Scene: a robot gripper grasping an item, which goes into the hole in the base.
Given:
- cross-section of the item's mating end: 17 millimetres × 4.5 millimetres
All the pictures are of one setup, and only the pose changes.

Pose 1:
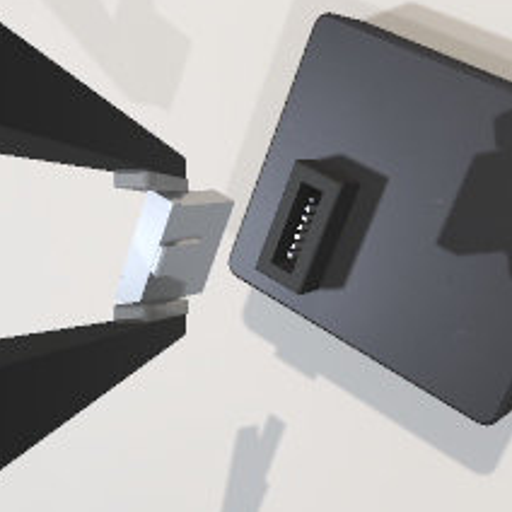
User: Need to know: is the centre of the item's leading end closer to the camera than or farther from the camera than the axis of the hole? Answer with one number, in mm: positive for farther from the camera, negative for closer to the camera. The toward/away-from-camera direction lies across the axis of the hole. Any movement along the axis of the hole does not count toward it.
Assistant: -0.2
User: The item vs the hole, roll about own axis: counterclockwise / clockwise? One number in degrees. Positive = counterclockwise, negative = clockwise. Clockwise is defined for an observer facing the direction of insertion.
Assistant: 0
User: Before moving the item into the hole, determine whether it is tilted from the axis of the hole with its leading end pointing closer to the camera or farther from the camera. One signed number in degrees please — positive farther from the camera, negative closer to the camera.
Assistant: 0

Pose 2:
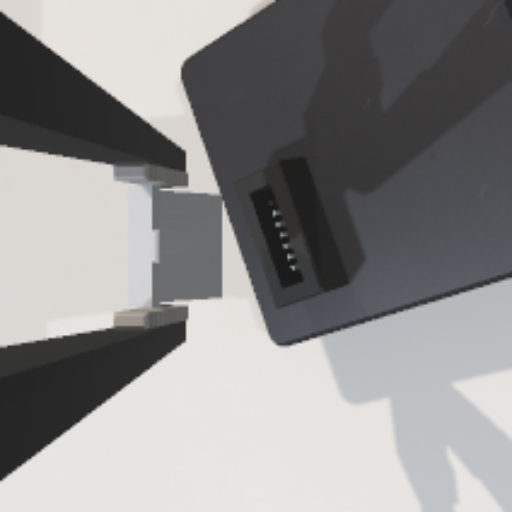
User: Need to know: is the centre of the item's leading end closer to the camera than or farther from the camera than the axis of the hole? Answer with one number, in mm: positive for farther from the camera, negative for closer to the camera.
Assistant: 4.6
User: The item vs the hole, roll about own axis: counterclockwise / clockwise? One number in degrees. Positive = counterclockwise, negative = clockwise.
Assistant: -17
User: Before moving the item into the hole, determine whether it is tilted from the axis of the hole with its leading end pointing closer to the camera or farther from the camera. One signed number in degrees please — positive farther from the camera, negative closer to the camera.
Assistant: 5

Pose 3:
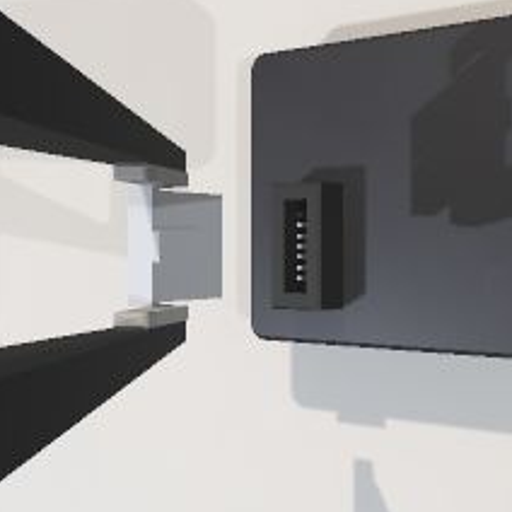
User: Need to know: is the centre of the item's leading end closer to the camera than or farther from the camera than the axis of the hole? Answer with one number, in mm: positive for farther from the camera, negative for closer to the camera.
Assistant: 0.0
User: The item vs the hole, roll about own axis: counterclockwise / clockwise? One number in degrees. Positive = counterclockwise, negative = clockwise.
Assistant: 0
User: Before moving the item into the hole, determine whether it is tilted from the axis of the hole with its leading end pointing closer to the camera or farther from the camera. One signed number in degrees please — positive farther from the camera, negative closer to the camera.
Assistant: 0

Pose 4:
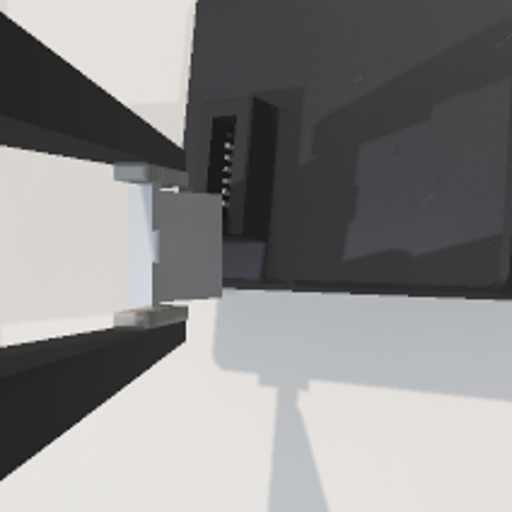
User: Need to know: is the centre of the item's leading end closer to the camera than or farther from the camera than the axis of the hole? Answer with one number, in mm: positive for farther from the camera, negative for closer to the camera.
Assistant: -4.0
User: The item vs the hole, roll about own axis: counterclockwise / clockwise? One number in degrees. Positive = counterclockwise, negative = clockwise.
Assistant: 0

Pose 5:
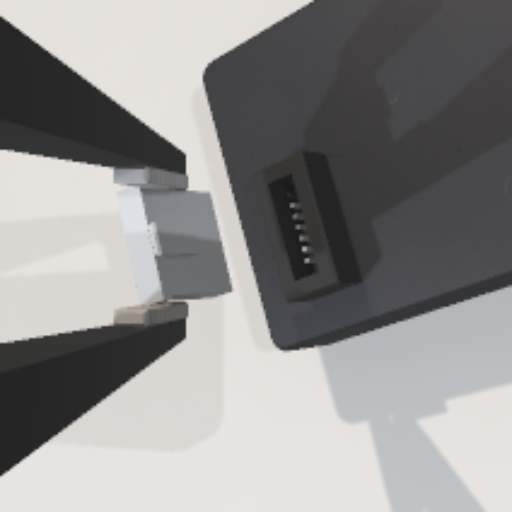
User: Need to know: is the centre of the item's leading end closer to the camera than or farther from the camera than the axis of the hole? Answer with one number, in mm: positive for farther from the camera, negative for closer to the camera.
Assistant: 8.2
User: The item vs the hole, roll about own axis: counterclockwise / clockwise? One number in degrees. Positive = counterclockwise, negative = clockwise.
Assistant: -2
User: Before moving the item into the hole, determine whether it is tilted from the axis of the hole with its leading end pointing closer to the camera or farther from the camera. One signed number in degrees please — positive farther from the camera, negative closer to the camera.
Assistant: 0

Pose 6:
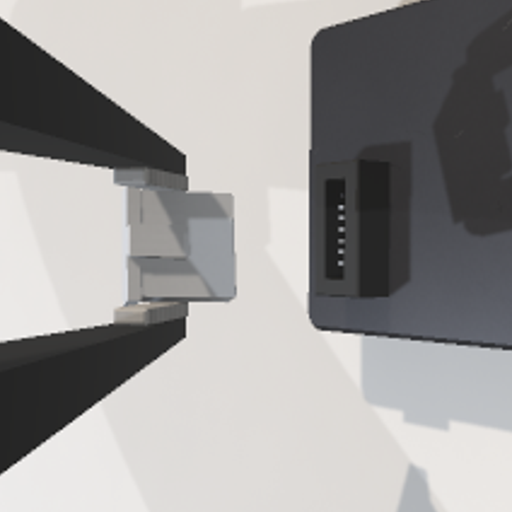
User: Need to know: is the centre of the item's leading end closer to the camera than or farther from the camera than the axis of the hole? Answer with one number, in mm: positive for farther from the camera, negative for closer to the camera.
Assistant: 0.3
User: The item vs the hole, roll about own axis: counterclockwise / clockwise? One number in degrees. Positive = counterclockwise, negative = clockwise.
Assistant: 13
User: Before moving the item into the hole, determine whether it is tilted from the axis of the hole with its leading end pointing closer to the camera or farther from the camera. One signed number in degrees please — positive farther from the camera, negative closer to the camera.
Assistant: -21

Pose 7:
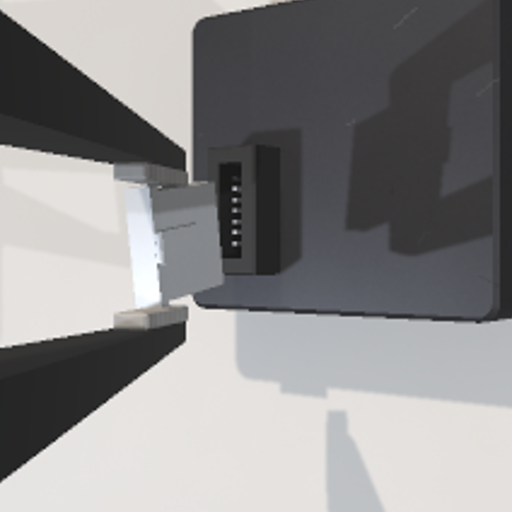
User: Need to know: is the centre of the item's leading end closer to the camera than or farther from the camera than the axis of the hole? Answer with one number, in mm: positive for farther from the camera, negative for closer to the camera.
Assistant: -7.4
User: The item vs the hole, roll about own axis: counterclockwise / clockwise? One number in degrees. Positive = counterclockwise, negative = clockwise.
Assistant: 0
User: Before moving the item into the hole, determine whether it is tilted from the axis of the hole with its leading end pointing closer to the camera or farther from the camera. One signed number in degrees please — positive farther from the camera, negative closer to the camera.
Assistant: 4

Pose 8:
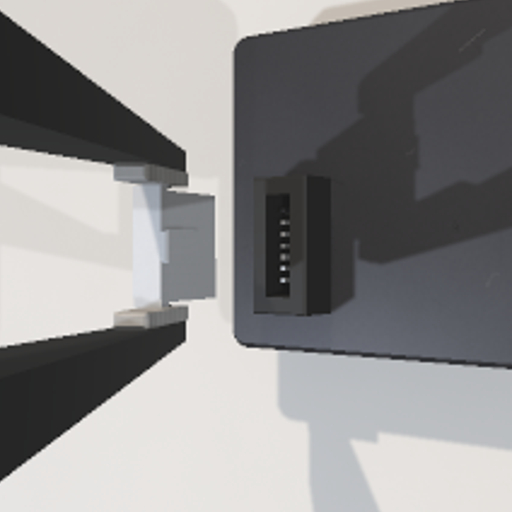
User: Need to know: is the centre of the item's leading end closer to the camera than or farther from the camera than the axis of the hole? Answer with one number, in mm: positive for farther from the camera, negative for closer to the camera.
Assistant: 7.7
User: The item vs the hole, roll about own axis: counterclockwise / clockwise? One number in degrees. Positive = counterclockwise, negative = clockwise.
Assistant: 1
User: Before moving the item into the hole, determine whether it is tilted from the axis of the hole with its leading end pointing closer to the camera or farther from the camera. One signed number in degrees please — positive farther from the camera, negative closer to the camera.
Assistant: 10
